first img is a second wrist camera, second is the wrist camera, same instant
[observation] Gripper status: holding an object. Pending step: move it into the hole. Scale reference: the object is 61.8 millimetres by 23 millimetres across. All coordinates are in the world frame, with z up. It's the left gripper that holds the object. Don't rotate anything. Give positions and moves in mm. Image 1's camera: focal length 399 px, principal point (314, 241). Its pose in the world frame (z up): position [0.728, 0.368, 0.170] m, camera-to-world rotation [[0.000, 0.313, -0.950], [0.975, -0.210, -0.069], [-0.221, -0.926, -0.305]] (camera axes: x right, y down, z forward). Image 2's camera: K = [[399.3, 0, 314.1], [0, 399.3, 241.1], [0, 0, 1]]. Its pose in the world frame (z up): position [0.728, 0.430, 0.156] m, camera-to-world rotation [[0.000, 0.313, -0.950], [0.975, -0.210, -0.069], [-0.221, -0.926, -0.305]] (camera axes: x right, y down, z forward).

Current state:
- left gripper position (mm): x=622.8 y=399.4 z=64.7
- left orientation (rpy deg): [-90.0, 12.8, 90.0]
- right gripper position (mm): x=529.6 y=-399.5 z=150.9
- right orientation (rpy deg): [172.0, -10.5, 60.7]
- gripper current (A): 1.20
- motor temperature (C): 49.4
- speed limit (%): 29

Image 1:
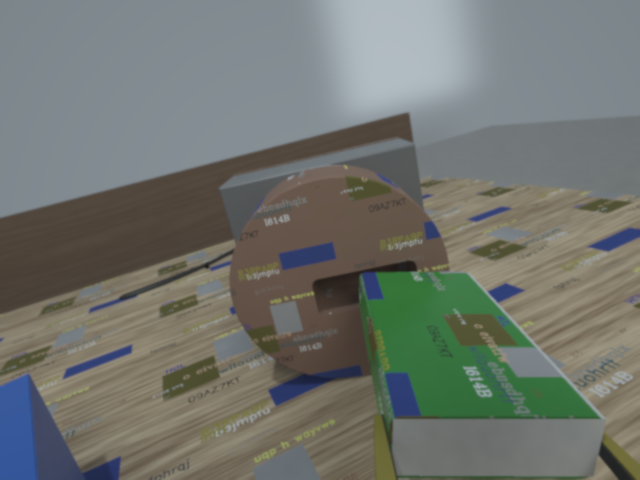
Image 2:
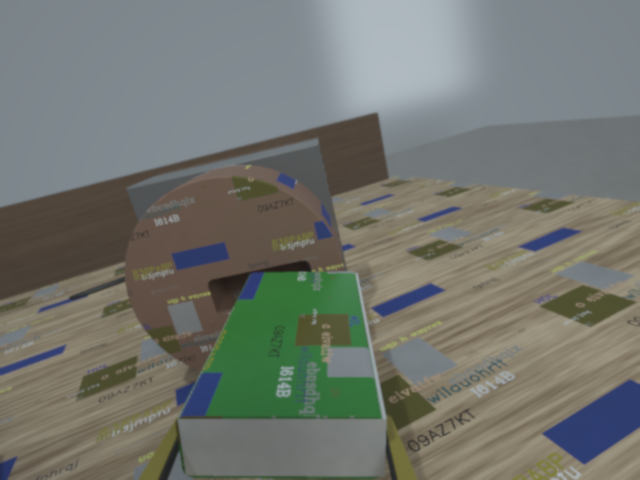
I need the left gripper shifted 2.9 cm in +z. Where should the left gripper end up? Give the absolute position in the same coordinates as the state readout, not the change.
x=622.8 y=399.4 z=93.7
